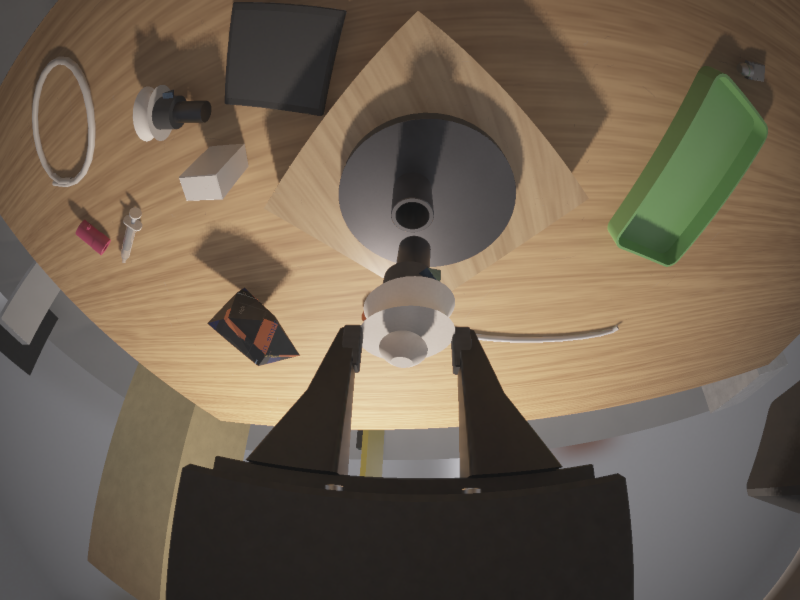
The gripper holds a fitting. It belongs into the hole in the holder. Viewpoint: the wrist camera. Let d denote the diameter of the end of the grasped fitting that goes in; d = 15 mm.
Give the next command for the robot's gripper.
Tilt the fitting's rear end 4° right, pivoting on its tip. Shift the fitting 1.1 mm left and 5.7 mm to the near side. Then guide it straight in.
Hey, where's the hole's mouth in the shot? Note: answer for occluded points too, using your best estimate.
(412, 216)
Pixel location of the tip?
(414, 247)
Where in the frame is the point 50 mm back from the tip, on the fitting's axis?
(404, 336)
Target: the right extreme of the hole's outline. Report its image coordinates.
(429, 216)
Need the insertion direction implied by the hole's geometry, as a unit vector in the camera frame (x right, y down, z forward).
[0.03, -0.78, 0.63]
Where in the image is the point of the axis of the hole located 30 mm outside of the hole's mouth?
(412, 256)
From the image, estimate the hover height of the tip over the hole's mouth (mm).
17.6 mm
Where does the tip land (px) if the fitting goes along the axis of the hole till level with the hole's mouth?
(414, 225)
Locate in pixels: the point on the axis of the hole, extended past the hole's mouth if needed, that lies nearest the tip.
(412, 238)
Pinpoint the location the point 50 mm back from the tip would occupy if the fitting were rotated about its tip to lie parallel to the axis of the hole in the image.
(415, 336)
